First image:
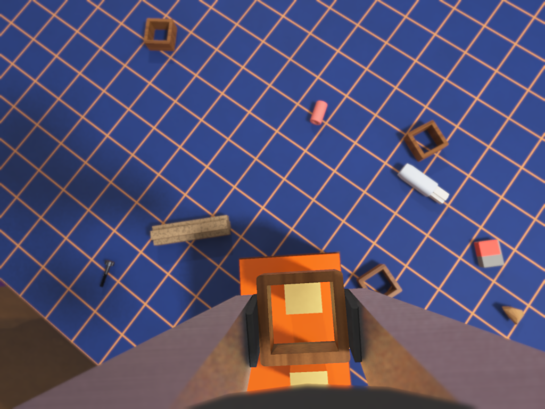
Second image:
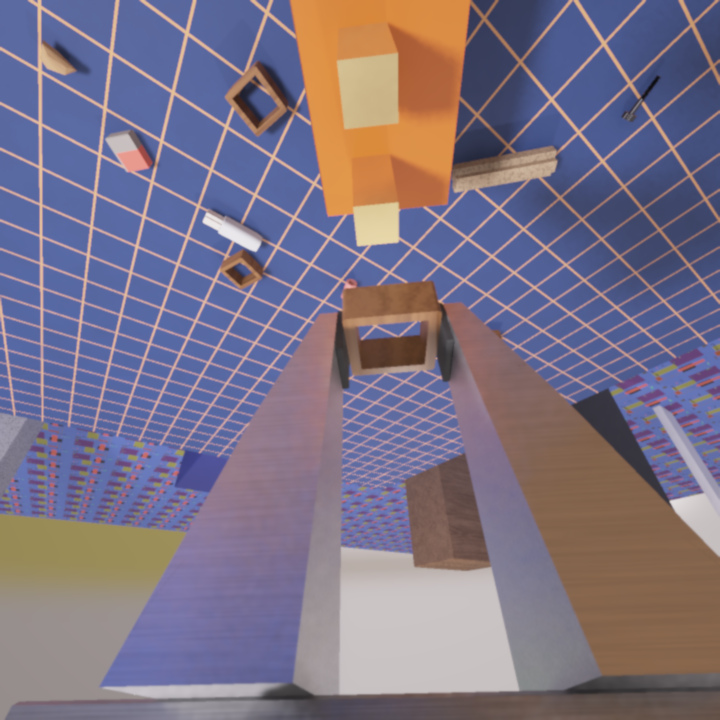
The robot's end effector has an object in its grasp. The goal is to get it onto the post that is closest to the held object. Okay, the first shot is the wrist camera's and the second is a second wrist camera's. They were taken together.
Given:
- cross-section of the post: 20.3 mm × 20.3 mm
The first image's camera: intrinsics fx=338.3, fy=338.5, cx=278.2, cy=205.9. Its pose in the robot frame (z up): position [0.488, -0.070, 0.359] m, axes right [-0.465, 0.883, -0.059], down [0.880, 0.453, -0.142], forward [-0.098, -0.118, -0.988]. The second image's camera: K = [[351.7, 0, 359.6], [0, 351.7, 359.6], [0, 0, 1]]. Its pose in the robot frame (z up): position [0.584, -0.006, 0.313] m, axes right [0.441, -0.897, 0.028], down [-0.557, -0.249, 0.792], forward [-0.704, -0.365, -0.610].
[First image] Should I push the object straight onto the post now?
Yes. It's lined up and straight, so guide it straight on.
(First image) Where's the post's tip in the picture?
[302, 294]
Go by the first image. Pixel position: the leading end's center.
[301, 311]
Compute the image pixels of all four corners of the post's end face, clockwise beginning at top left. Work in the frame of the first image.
[283, 277], [319, 275], [322, 312], [286, 314]
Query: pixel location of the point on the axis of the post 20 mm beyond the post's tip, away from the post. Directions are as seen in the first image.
[303, 299]
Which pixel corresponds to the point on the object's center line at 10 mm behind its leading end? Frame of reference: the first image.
[302, 315]
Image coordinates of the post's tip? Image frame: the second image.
[376, 225]
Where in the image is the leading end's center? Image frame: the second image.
[389, 316]
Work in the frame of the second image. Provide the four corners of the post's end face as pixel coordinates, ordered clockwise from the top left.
[353, 206], [398, 202], [398, 242], [357, 246]
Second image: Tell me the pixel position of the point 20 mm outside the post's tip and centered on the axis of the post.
[379, 251]
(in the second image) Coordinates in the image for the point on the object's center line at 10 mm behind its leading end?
[391, 336]
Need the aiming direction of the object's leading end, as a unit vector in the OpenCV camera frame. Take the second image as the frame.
[-0.03, -0.79, 0.61]
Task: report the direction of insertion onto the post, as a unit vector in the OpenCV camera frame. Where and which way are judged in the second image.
[-0.03, -0.79, 0.61]
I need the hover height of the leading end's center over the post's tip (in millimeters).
59.1 mm
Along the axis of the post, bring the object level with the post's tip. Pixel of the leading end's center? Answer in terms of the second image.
[379, 226]
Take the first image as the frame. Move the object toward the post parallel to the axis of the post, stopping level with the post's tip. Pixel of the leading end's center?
[301, 293]
